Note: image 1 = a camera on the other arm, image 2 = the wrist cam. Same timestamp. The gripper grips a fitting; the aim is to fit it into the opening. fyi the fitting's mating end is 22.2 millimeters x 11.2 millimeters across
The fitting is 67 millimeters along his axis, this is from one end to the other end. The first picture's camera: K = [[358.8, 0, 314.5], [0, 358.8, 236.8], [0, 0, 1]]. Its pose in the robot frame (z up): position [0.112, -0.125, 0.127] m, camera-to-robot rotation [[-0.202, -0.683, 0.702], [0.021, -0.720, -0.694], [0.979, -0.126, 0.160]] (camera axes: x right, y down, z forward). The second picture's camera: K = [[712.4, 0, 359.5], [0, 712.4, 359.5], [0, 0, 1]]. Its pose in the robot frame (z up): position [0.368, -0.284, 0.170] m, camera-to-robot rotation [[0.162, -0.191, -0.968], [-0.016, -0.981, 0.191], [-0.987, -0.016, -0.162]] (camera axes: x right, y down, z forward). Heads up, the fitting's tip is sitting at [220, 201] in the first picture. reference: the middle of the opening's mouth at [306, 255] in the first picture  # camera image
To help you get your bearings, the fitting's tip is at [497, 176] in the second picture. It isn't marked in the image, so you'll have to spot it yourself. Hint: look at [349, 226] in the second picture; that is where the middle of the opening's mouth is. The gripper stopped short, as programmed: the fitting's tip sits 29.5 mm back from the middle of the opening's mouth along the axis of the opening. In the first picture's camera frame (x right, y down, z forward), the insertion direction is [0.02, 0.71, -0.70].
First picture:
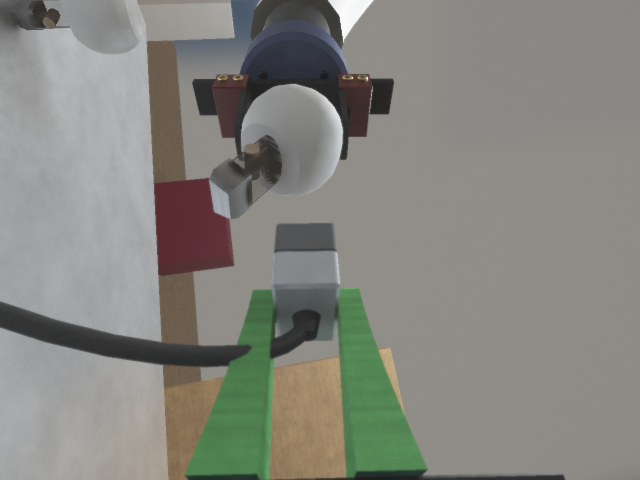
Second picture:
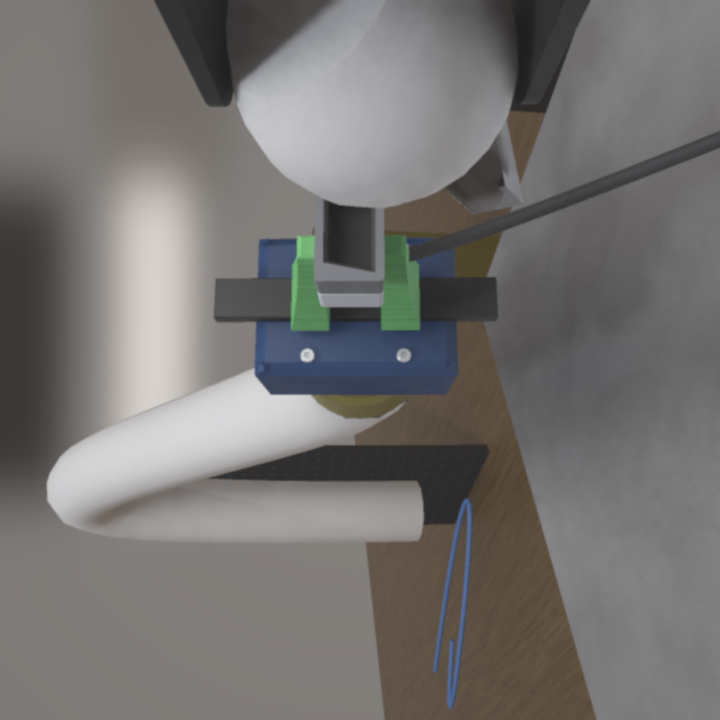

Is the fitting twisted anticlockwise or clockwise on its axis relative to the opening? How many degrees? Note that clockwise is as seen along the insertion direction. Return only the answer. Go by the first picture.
8.2 deg anticlockwise
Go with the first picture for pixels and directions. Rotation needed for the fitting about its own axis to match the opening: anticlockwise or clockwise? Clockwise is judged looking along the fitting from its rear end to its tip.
clockwise
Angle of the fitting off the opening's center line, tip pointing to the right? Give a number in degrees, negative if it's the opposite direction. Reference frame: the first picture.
-32.7
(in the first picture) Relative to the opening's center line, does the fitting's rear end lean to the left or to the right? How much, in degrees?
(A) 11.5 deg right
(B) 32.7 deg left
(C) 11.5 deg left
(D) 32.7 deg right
D
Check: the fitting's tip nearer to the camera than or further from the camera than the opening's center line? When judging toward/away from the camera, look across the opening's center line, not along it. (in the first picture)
further
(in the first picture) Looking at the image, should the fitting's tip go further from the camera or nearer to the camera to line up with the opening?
nearer
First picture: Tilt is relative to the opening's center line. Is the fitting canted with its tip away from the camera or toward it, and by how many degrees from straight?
Tip away from the camera, 9.6°
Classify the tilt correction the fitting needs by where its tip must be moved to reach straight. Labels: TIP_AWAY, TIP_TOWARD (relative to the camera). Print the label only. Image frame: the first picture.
TIP_TOWARD
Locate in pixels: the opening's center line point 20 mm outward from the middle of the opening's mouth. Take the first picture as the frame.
[305, 215]
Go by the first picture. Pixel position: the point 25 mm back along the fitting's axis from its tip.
[260, 169]
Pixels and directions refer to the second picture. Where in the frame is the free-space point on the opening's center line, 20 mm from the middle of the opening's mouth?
[346, 192]
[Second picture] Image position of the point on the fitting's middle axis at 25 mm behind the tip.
[442, 121]
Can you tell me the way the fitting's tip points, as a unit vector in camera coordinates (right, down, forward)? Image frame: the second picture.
[0.57, 0.21, 0.79]
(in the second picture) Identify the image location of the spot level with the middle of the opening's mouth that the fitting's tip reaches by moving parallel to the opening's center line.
[478, 229]
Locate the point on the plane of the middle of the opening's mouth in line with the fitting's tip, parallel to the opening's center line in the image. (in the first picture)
[206, 258]
